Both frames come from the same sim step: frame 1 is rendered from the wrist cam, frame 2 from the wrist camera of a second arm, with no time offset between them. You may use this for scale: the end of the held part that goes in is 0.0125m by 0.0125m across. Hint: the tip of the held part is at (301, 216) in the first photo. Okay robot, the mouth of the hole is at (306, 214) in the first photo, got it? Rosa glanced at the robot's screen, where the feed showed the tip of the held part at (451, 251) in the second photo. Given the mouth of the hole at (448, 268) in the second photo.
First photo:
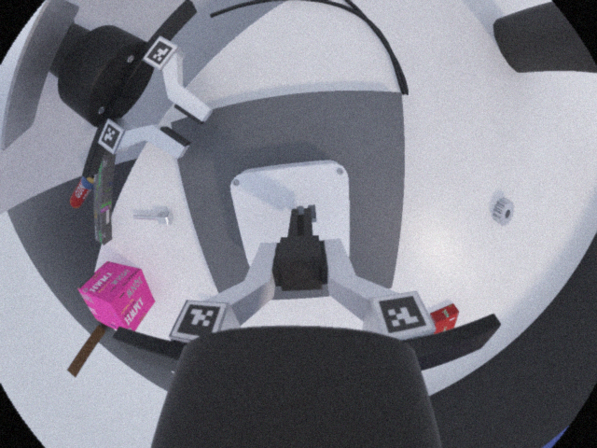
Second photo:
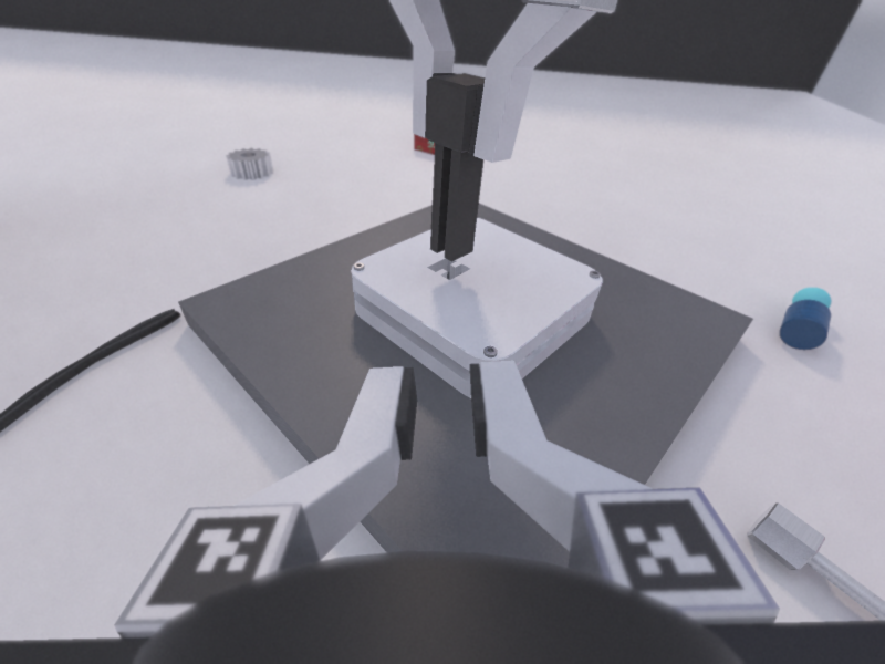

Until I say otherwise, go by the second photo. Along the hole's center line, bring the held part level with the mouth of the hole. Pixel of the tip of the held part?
(449, 273)
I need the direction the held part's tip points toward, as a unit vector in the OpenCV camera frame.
[-0.05, 0.77, 0.64]
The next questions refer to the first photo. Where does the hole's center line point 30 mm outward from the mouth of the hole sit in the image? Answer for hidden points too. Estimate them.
(307, 233)
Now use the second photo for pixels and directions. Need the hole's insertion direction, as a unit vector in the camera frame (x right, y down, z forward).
[-0.05, 0.76, 0.65]
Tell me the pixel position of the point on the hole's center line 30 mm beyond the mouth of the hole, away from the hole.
(453, 201)
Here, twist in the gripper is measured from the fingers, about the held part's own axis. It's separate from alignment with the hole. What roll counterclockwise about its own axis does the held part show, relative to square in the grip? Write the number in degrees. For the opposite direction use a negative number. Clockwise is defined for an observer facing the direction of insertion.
0
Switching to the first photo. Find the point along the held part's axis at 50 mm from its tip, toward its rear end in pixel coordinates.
(300, 260)
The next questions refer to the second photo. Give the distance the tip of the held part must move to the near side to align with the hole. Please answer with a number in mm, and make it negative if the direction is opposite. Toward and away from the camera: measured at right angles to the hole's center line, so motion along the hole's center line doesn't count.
-4
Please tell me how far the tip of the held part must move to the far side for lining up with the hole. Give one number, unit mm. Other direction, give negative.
4
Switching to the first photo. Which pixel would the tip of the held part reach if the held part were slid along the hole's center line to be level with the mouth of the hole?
(302, 211)
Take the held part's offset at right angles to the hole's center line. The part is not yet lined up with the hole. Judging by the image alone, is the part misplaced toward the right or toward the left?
Toward the left
